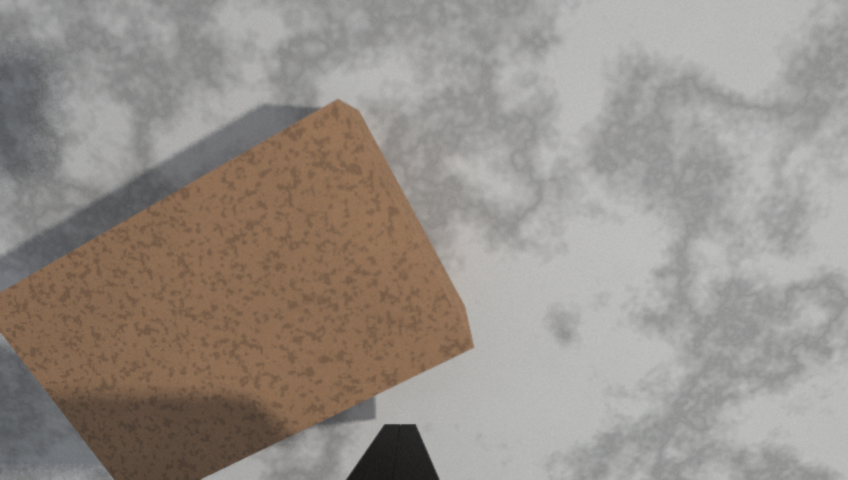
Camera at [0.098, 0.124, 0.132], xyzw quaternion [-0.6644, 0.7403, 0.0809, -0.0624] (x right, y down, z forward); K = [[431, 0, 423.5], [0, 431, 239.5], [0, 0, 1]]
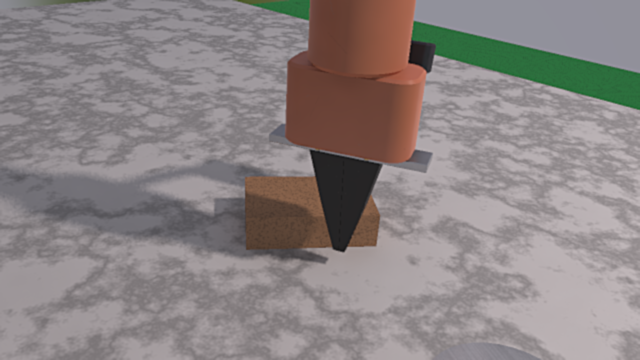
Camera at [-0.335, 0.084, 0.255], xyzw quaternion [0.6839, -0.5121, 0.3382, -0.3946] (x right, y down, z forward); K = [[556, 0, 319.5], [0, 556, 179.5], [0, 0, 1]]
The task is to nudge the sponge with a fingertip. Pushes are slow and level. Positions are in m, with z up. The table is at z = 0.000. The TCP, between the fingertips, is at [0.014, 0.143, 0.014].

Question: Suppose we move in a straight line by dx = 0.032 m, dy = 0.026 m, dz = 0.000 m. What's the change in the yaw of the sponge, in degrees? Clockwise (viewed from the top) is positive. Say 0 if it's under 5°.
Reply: 0

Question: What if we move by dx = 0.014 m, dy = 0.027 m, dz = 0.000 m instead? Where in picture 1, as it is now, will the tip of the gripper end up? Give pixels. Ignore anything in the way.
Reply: [306, 400]
